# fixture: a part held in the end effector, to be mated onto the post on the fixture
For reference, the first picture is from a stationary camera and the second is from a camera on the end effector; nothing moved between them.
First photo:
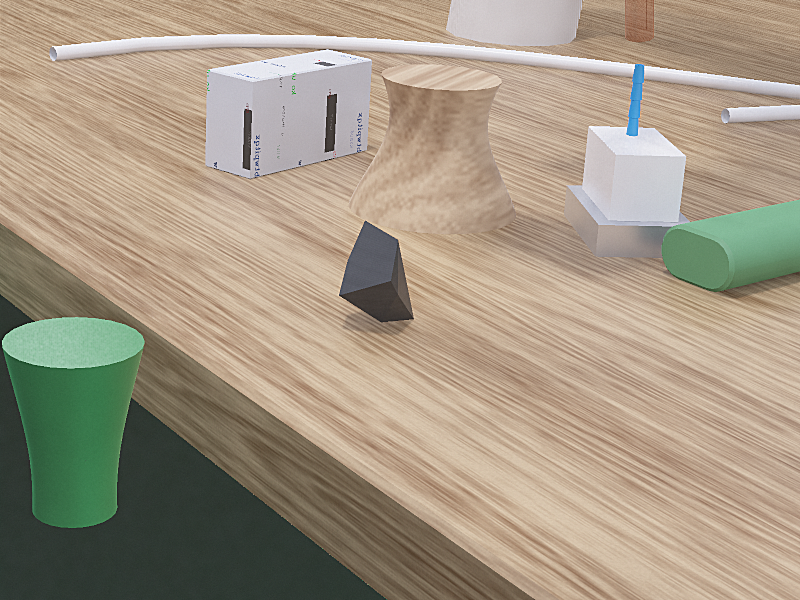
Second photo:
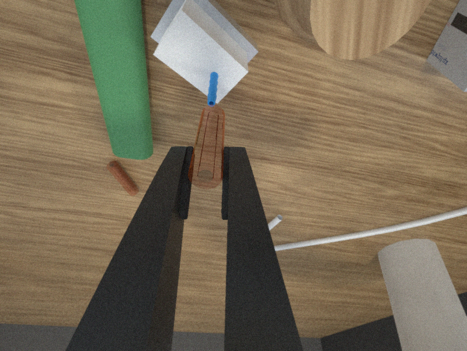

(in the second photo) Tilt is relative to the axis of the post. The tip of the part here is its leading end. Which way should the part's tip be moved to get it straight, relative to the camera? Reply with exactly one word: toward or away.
toward
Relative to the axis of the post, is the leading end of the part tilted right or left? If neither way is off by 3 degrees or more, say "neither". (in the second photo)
neither
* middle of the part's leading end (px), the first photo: (639, 38)
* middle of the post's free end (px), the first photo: (639, 64)
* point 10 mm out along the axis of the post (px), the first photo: (643, 36)
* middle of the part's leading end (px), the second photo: (213, 115)
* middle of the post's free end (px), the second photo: (211, 103)
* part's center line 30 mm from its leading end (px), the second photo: (208, 156)
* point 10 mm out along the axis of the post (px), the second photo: (209, 117)
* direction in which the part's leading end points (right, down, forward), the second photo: [-0.01, -0.62, 0.79]
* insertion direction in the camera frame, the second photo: [0.00, -0.75, 0.66]
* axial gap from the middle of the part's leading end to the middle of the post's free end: 9.1 mm
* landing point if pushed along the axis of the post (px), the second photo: (214, 103)
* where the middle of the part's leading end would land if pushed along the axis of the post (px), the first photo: (636, 64)
